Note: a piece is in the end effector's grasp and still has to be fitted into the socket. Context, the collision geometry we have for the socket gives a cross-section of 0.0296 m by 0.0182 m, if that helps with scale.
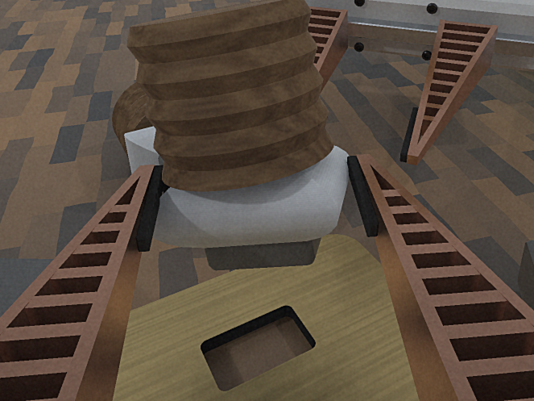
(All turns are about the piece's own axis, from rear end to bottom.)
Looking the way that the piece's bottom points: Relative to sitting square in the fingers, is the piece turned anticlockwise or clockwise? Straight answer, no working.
clockwise
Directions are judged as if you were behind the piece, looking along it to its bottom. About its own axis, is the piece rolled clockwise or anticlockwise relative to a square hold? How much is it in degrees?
clockwise, 17°
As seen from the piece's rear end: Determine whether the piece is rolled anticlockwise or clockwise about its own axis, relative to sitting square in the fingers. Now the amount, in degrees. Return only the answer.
clockwise, 17°
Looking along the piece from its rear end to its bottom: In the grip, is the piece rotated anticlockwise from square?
no
